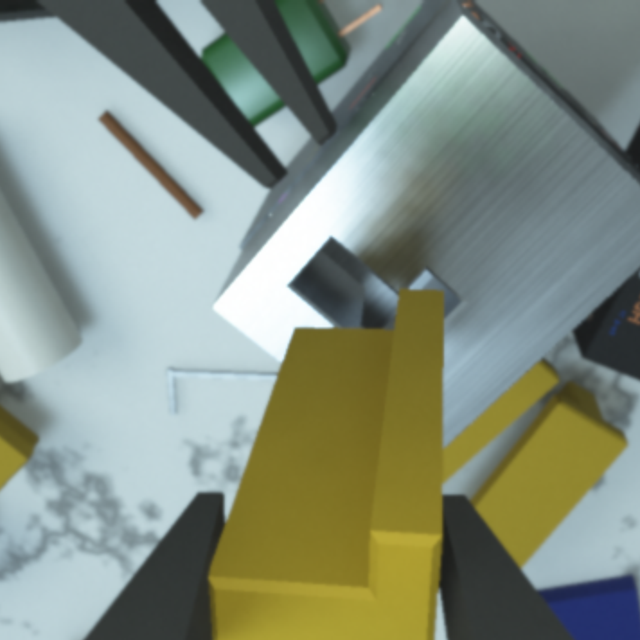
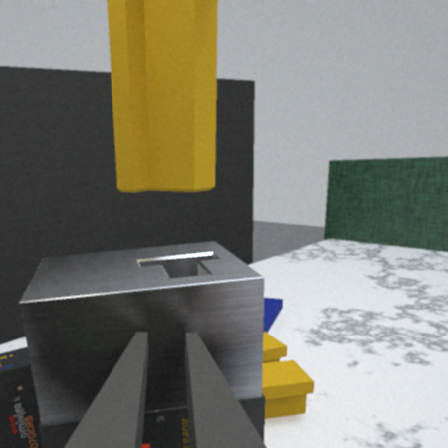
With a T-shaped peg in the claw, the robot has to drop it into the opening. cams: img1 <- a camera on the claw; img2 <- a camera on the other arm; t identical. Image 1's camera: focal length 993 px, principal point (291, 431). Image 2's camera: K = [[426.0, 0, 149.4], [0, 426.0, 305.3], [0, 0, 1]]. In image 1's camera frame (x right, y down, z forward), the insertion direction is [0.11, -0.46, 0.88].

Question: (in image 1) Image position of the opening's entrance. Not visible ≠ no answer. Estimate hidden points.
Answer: (363, 307)
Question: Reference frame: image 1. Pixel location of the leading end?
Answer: (367, 354)
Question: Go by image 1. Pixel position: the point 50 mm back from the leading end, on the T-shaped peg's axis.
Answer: (347, 467)
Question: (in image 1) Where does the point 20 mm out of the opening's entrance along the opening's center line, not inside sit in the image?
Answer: (359, 337)
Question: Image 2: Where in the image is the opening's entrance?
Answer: (182, 264)
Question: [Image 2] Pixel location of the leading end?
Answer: (173, 189)
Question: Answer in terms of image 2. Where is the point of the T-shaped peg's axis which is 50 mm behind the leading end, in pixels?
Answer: (170, 52)
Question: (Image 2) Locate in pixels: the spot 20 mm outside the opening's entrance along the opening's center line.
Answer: (180, 219)
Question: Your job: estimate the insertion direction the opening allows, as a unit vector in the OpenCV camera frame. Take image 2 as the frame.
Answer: [0.07, 0.94, 0.34]
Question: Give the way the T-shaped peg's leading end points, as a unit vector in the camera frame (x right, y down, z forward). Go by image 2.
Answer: [0.04, 0.94, 0.34]
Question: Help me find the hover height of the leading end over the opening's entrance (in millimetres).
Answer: 32.1 mm
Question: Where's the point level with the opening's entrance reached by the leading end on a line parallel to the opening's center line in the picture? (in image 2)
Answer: (177, 264)
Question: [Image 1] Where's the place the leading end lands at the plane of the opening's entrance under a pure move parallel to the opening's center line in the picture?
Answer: (372, 304)
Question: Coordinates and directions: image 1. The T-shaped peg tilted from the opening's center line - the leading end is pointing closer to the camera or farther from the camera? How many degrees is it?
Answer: closer, 2°
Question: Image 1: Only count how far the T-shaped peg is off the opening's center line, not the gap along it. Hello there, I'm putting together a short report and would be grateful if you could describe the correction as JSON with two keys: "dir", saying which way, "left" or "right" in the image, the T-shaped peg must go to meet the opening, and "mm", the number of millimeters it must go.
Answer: {"dir": "left", "mm": 2.3}
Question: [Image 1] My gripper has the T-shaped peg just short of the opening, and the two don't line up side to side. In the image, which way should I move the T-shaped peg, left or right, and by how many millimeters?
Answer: Left, 2.3 mm
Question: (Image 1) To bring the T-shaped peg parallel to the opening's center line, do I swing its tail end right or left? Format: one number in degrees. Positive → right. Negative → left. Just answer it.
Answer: 1
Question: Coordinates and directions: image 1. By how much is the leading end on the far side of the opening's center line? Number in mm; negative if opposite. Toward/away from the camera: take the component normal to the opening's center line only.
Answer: -1.1
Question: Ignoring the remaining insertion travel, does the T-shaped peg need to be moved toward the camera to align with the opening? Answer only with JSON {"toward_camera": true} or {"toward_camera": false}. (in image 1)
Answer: {"toward_camera": false}
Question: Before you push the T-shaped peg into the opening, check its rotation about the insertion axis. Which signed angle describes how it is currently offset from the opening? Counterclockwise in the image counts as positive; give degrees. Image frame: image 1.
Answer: +40°
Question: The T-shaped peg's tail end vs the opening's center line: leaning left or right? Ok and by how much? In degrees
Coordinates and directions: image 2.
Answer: right, 2°
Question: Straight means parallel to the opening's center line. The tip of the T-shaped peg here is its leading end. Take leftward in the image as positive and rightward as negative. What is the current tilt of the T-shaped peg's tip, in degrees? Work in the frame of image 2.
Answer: 2°
